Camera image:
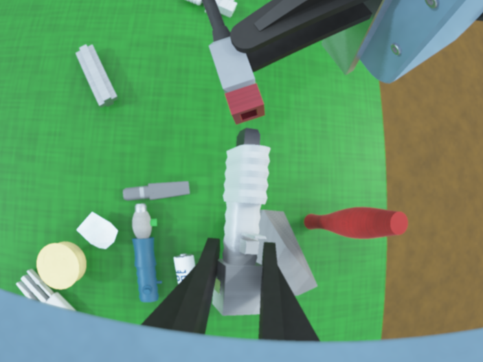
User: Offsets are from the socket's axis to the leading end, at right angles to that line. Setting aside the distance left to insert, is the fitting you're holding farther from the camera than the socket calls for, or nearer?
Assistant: Nearer
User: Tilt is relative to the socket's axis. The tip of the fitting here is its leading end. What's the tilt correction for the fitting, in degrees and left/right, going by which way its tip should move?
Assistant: 21.8° left
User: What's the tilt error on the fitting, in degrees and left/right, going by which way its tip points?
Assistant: 21.8° right
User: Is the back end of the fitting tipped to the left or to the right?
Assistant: left
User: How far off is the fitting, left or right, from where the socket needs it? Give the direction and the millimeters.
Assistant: 1.5 mm left
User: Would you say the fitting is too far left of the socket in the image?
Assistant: Yes
